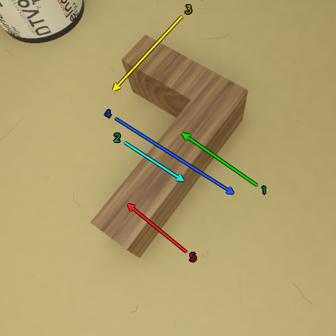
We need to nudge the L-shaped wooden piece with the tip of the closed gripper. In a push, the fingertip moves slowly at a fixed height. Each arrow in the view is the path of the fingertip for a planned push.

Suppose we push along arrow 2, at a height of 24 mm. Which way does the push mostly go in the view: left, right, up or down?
right

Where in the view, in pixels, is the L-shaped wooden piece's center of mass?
[174, 135]

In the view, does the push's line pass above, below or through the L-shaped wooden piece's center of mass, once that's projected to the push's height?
Below it

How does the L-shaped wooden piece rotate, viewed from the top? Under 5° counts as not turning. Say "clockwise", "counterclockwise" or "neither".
counterclockwise
